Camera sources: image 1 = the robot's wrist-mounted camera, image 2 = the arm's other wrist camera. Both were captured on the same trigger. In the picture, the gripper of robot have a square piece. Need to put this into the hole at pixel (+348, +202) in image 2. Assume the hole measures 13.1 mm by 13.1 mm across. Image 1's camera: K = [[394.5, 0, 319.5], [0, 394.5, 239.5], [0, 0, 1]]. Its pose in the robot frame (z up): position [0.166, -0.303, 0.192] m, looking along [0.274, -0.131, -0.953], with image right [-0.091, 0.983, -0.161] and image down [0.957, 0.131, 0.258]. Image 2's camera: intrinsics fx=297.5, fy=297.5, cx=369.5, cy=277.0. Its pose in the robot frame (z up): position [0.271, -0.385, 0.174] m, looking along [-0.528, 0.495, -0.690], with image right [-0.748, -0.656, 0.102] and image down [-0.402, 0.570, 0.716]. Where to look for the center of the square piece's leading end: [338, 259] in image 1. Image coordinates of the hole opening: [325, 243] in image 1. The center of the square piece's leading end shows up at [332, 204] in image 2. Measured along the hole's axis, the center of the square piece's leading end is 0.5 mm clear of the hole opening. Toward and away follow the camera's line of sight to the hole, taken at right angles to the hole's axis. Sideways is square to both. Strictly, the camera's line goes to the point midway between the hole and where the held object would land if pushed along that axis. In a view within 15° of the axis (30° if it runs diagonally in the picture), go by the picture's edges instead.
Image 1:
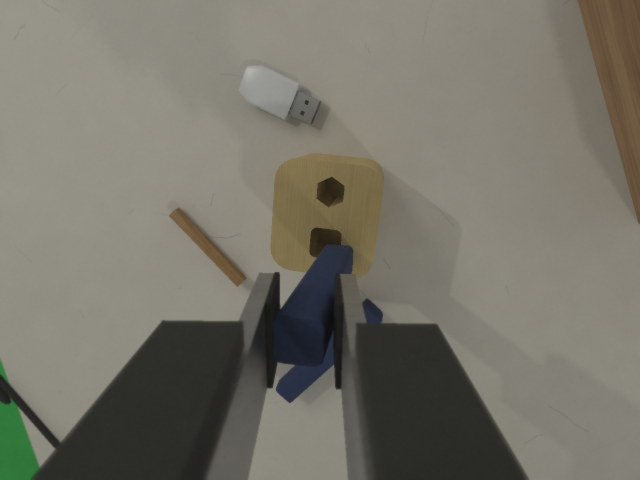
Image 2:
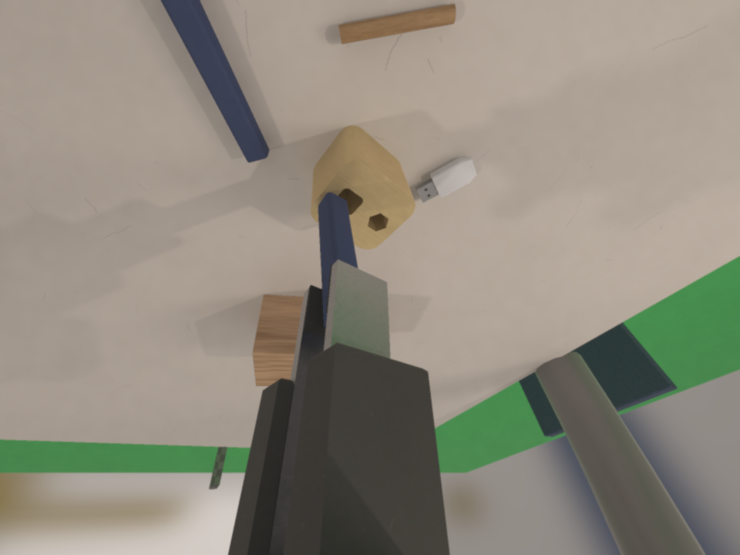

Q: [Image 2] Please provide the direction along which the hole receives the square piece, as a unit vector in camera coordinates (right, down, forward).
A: [-0.10, -0.72, 0.69]
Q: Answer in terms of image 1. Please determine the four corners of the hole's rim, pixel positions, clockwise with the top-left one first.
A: [311, 226], [342, 230], [339, 260], [308, 256]
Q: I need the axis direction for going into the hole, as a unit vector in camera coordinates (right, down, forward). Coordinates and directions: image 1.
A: [0.16, -0.26, 0.95]
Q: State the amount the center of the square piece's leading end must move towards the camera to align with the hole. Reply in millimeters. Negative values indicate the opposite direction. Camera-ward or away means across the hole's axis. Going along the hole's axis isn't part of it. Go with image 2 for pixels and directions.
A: 0.9
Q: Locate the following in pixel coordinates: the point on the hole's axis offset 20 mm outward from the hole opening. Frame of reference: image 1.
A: [317, 258]
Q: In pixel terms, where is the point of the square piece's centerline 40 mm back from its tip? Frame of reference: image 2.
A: [338, 256]
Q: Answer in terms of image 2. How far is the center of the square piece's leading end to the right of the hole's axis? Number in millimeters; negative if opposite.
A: -8.3
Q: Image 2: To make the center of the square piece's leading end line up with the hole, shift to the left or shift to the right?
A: Right
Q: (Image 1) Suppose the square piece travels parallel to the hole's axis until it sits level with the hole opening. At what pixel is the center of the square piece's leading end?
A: [338, 258]
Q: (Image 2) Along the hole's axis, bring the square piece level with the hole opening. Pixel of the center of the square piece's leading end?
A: [332, 204]
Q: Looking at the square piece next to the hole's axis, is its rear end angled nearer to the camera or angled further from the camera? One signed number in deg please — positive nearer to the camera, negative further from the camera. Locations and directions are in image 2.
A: -1
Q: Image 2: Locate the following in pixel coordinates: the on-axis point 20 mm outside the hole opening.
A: [350, 224]
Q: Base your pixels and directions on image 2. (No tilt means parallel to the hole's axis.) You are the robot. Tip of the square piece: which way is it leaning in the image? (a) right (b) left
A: b
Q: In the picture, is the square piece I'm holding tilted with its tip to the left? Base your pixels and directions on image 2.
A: Yes
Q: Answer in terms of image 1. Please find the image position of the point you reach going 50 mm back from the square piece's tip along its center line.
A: [316, 302]
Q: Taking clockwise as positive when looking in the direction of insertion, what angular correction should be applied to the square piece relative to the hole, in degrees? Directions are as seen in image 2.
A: 5°
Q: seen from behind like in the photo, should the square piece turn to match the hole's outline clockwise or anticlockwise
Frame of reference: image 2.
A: clockwise
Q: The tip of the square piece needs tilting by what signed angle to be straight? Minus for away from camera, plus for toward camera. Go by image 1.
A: +2°
